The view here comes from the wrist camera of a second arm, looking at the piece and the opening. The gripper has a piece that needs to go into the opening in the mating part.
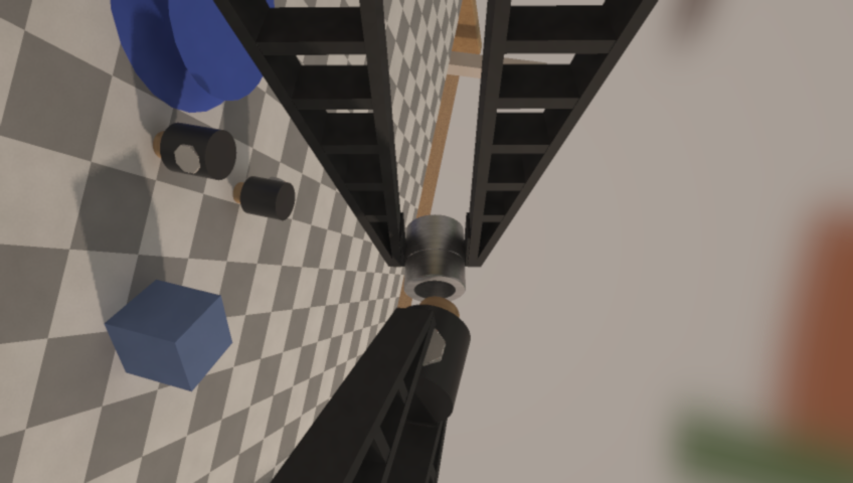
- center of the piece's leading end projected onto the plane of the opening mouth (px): (439, 289)
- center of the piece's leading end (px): (439, 310)
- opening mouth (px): (434, 290)
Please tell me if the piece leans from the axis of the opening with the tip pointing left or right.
right
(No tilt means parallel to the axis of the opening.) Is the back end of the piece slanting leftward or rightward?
It slants leftward.
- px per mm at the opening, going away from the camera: 1.4
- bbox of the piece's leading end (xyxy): [420, 296, 459, 324]
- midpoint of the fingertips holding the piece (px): (426, 350)
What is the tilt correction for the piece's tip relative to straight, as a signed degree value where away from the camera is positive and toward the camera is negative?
-17°
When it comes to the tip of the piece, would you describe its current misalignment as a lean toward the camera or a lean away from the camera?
Away
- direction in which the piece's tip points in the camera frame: [0.26, -0.63, 0.73]
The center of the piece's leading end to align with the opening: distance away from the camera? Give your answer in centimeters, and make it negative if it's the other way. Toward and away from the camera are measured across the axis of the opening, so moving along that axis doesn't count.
0.1
